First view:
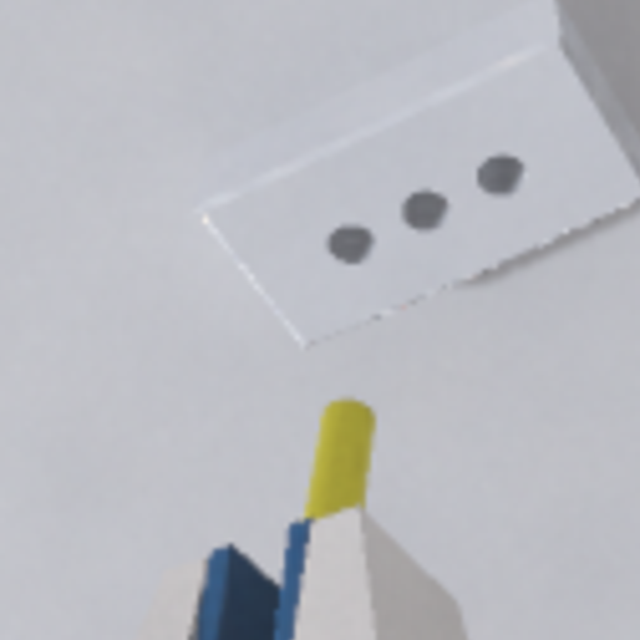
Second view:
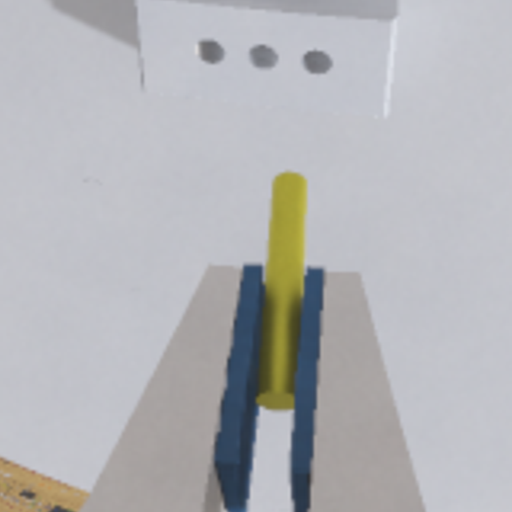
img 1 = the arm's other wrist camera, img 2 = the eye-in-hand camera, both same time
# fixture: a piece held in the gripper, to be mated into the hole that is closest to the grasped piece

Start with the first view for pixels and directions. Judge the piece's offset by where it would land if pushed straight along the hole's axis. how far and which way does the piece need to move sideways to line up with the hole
0.8 mm left
